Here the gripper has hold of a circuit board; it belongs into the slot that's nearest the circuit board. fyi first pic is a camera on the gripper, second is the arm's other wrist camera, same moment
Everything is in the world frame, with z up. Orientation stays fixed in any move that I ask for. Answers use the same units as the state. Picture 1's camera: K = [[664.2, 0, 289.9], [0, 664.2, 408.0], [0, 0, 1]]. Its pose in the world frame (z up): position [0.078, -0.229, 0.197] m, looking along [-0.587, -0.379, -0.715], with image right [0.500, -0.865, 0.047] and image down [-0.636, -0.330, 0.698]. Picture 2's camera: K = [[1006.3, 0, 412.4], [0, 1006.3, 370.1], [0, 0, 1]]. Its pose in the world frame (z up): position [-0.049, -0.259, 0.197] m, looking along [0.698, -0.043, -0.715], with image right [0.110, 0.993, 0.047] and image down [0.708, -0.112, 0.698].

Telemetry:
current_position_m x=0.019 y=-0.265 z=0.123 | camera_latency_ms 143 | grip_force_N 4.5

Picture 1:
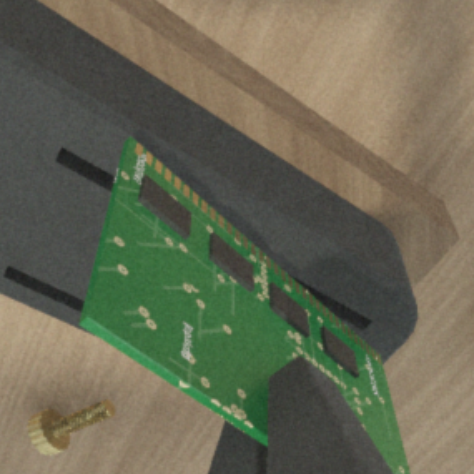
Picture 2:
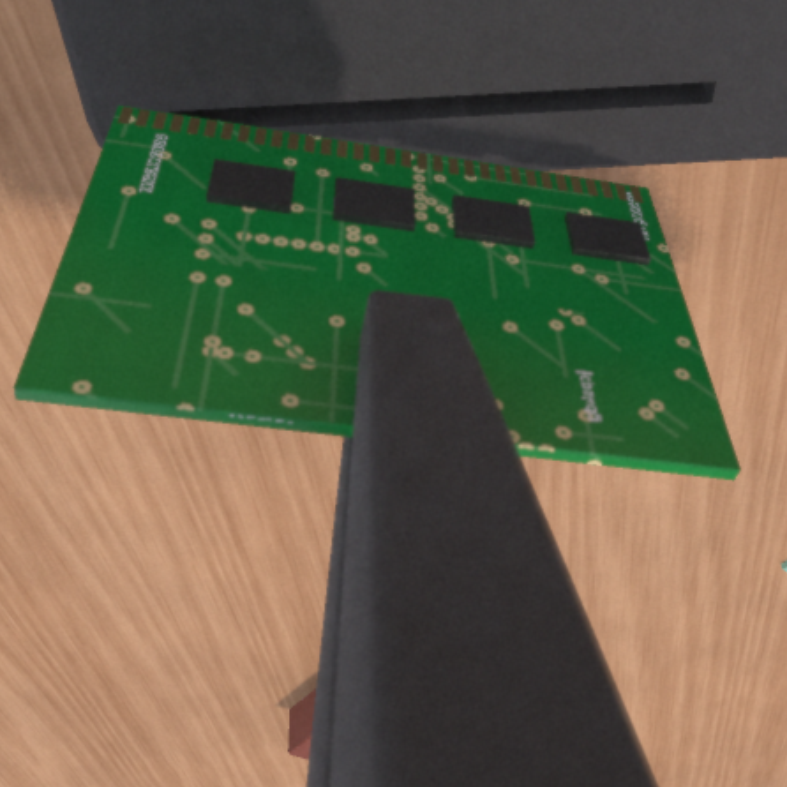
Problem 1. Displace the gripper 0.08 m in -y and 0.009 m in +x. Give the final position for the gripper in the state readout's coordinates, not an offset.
x=0.028 y=-0.345 z=0.123
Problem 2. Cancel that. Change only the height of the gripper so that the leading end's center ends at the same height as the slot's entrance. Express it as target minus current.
x=0.000 y=0.000 z=-0.004
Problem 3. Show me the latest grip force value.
4.5 N
